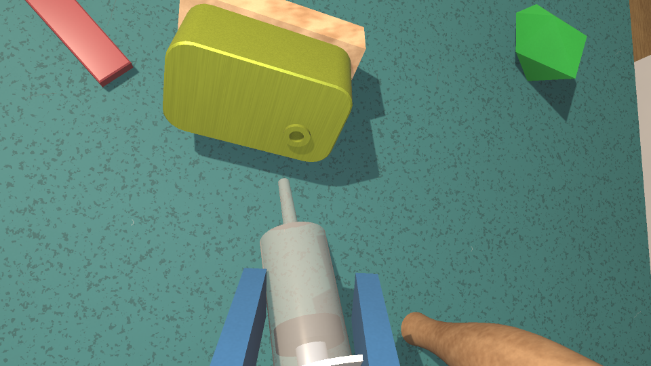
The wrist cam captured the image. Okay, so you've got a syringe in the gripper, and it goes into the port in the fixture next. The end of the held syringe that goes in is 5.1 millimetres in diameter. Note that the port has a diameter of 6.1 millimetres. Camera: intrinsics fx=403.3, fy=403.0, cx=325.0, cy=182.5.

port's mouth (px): (296, 136)
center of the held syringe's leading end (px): (283, 181)
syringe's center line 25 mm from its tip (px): (293, 241)
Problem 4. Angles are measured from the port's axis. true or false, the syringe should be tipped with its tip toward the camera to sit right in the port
false
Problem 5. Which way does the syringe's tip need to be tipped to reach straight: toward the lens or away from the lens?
Away from the lens, by 5°.
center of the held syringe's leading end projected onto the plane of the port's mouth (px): (289, 136)
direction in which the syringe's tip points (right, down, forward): [-0.19, -0.80, 0.57]
